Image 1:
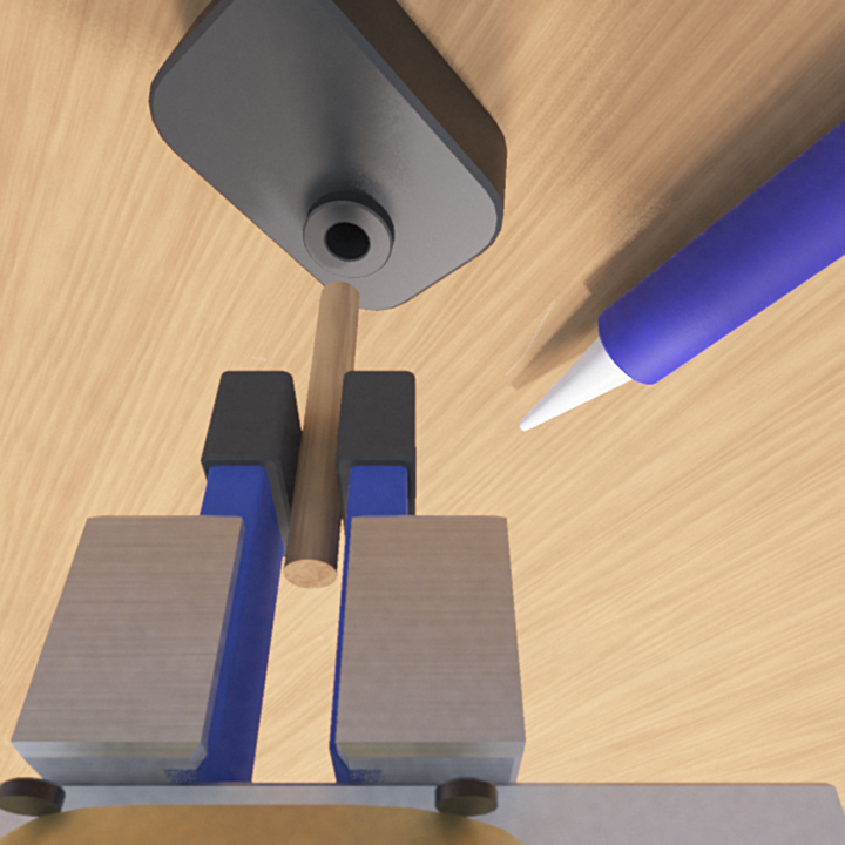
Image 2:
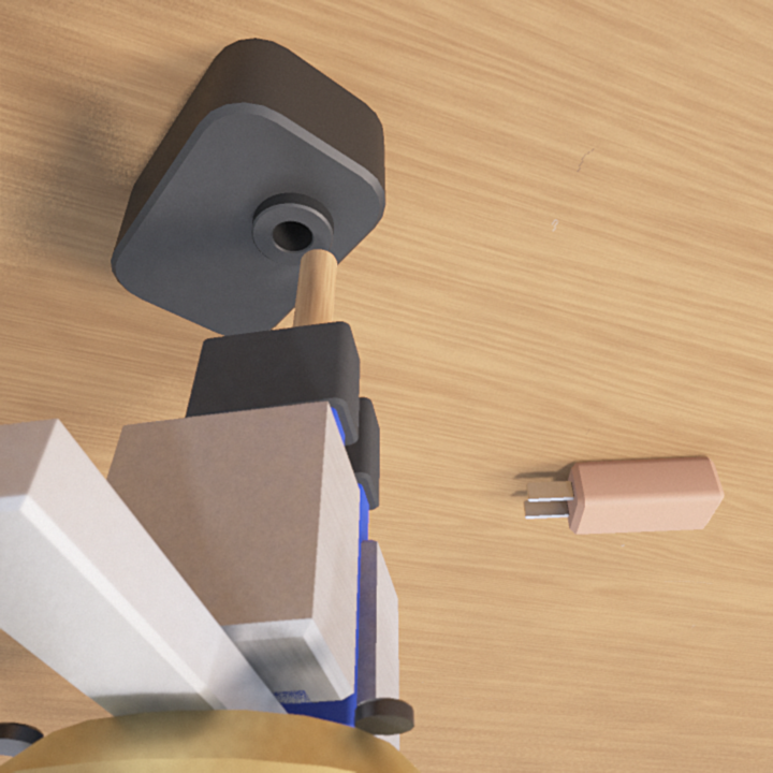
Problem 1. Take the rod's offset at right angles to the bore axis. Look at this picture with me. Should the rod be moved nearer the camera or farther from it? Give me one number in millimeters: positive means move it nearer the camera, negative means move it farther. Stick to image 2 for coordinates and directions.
-1 mm
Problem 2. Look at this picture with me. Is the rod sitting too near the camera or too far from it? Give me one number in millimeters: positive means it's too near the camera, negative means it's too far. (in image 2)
+1 mm
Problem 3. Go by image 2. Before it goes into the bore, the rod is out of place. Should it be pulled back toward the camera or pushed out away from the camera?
Pushed out
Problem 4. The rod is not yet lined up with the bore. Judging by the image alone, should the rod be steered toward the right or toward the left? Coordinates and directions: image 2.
Toward the left
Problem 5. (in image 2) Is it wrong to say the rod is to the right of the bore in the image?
No
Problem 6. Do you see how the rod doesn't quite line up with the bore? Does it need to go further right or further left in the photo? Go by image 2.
It needs to go further left.
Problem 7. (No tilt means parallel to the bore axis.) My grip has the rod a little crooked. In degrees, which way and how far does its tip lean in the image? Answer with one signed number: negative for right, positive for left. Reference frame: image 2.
-2°
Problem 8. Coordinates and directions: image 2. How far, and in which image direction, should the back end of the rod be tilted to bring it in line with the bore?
2° to the right
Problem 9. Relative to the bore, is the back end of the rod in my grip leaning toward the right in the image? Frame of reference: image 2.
No
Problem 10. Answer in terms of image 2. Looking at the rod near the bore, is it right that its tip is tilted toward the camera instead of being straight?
No
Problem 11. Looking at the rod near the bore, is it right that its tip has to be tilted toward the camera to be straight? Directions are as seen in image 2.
Yes
